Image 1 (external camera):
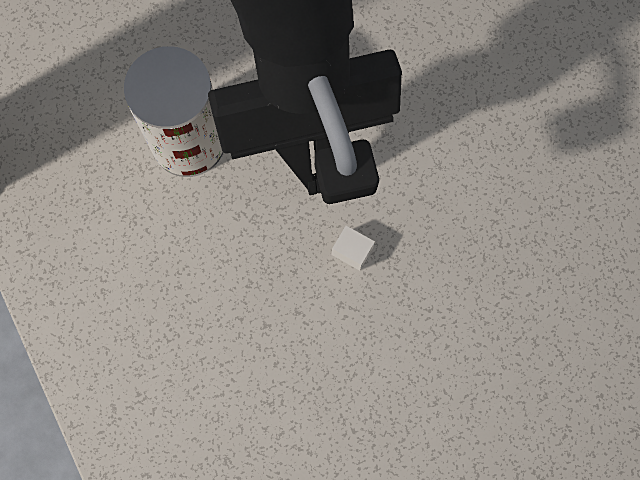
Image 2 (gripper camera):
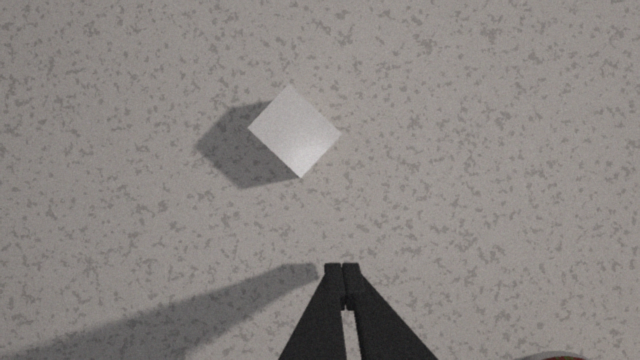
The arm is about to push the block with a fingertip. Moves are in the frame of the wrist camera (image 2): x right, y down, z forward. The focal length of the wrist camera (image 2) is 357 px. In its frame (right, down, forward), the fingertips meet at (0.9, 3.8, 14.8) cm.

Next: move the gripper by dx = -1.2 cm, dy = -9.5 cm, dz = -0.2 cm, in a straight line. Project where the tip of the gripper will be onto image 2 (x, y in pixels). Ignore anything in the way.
(313, 39)

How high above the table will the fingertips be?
1.4 cm

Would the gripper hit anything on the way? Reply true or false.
true
